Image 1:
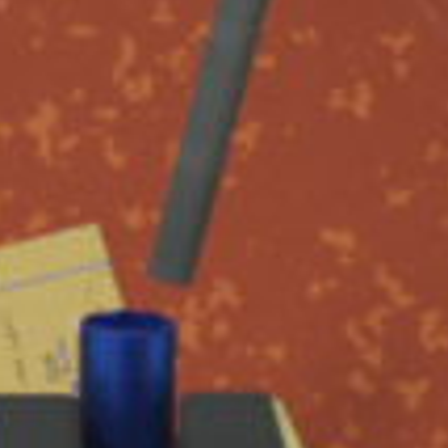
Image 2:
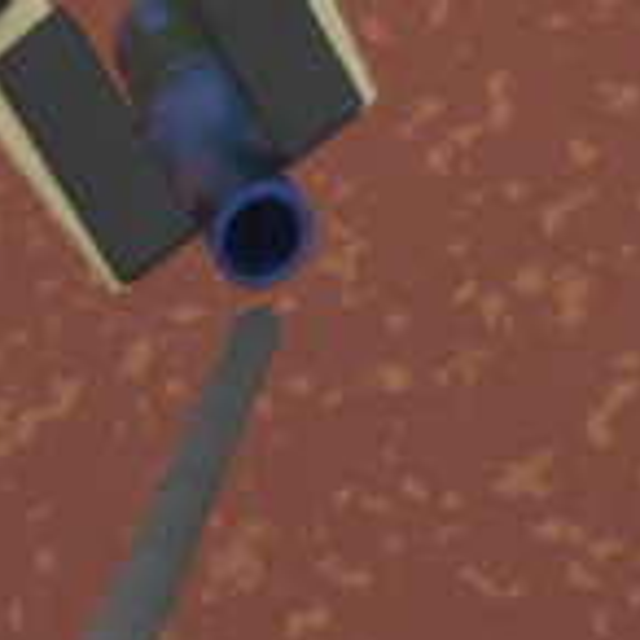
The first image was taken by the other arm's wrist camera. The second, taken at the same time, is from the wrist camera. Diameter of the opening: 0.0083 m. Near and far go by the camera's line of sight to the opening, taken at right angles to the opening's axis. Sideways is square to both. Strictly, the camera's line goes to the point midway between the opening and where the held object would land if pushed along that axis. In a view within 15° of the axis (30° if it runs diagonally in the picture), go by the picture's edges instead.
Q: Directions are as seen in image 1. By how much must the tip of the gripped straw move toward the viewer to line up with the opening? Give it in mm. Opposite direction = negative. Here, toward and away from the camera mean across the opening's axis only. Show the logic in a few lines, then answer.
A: Image 1: leading end at (169,277), opening at (127,320)
Image 2: leading end at (256,330), opening at (261,237)
Let g be the gap along the axis, d the offset away from image 1's camera, and s the offset to the right in image 1
s ≈ 4.6 mm
In image 1 it looks 4.8 mm out along the axis: 0.97 g + 0.24 d = 4.8
In image 2 it looks 8.0 mm out along the axis: 0.26 g + 0.96 d - 0.04 s = 8.0
Solving: g = 3.0 mm, d = 7.7 mm
Answer: 7.7
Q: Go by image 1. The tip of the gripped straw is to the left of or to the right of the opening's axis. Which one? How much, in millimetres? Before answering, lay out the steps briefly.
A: Leading end at (169,277), opening at (127,320)
Gap along the axis ≈ 3.1 mm
Pushed straight in, it lands at (168,304)
Its miss has a component of 41.4 px to the right
Scale that way ≈ 9.07 px/mm
Offset = 41.4 / 9.07 = 4.6 mm
Answer: right, 4.6 mm
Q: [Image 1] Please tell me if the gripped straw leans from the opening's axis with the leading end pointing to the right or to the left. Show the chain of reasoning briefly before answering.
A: Leading end at (169,277)
30 mm back along its center line: (239,12)
If it were straight, that would be at (174,2)
The difference has a component of 64.8 px to the right
At about 9.43 px/mm, that's 64.8 / 9.43 = 6.9 mm
Its back end leans asin(6.9 / 30) = 13° that way, so its leading end points to the left
Answer: left
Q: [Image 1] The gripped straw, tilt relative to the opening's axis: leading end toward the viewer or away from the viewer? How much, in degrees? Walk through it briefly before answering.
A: If it were straight, the gripped straw would be seen about 78° from end-on
It's seen about 73° from end-on
Its back end leans 78 - 73 = 5° toward the viewer, so its leading end points away from the viewer
Answer: away, 5°
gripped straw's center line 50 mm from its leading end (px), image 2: (180,504)
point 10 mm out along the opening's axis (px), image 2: (274,260)
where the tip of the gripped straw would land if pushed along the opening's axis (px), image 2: (253,322)
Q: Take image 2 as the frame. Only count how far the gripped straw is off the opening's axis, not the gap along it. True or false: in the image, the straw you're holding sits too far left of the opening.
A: True
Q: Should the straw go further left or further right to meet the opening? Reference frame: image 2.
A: right
